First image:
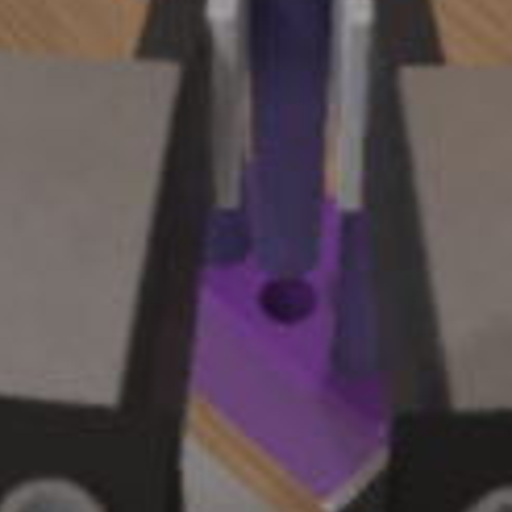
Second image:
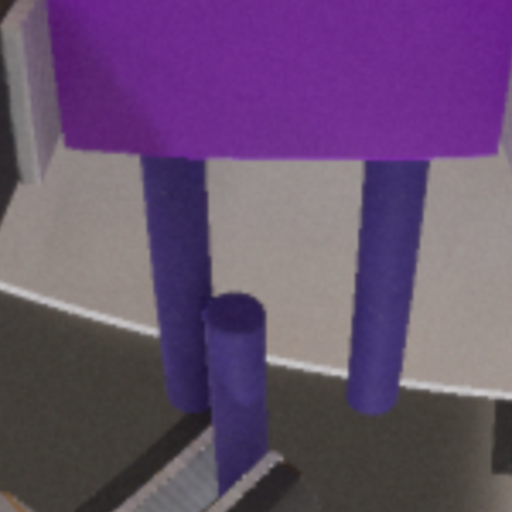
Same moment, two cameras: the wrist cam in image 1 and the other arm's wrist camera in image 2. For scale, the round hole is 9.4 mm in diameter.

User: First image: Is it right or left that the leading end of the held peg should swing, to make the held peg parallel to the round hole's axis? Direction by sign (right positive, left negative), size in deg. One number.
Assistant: 0
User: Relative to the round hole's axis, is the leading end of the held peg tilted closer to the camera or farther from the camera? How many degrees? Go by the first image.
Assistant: 0°
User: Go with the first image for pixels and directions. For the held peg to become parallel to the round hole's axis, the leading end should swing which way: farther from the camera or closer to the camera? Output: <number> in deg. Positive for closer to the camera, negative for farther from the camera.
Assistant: 0
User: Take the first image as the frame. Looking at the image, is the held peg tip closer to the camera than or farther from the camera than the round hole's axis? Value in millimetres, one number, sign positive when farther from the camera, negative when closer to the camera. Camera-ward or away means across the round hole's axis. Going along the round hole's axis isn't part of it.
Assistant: -10
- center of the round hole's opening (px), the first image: (288, 299)
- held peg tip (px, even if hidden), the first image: (287, 253)
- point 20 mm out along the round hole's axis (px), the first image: (289, 231)
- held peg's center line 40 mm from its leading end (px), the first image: (289, 53)
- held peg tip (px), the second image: (234, 311)
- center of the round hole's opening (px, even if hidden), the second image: (285, 124)
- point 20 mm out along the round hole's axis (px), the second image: (284, 231)
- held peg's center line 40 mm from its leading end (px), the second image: (241, 453)
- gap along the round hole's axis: 30 mm
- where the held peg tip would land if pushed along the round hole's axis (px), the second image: (229, 158)
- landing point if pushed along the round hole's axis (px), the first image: (285, 354)
